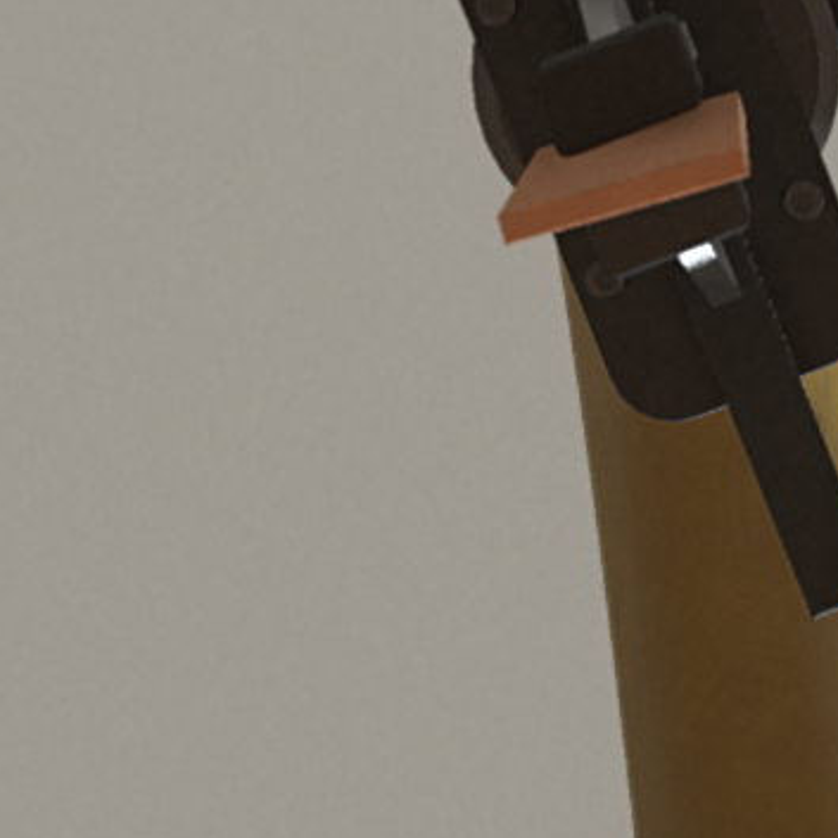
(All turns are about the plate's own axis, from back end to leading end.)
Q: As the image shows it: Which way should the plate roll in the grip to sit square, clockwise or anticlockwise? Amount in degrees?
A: 5° anticlockwise

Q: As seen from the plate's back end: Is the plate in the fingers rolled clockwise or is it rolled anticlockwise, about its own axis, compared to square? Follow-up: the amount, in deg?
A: 5° anticlockwise

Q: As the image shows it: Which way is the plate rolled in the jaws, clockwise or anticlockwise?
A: clockwise

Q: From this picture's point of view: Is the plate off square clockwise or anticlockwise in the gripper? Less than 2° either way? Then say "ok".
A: clockwise

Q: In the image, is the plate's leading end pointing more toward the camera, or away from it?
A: toward
